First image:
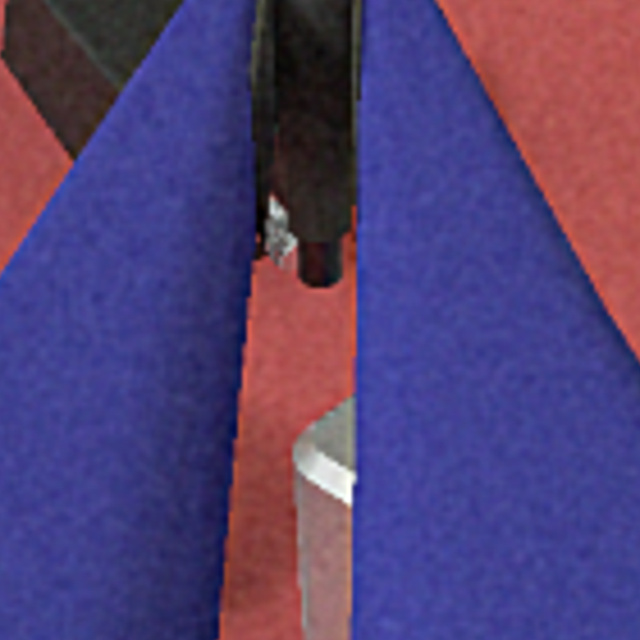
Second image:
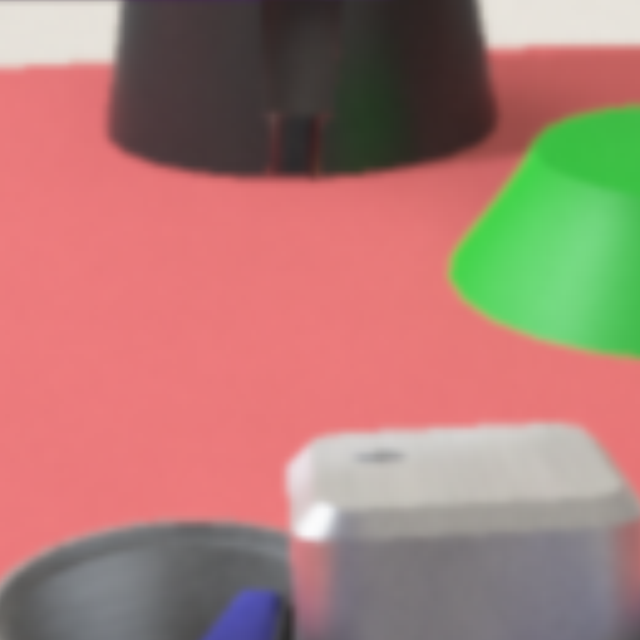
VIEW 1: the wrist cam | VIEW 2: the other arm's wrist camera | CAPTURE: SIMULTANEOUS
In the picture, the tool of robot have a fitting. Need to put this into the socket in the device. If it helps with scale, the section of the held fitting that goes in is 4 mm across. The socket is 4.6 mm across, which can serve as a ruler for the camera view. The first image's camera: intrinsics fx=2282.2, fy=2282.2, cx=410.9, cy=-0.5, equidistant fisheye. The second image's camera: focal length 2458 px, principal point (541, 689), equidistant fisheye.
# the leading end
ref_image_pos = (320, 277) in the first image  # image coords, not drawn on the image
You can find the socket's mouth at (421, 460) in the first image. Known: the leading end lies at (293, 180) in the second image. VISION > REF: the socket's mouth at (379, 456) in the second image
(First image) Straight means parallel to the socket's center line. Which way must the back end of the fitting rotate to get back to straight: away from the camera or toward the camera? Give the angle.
Toward the camera, 7°

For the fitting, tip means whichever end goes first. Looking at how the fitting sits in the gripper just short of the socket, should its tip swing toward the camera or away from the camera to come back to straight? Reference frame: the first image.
Its tip should swing 7° away from the camera.
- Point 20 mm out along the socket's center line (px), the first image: (420, 293)
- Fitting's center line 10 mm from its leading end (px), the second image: (299, 57)
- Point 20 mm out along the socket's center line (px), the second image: (368, 206)
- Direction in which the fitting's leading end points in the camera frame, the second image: [-0.05, 0.98, 0.20]
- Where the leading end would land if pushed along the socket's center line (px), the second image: (306, 445)
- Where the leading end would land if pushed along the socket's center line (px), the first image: (327, 461)

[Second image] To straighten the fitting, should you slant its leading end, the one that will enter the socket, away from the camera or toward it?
away

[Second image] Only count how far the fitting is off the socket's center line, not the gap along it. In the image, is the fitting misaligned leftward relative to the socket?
Yes

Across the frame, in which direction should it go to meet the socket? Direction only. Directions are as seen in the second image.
right
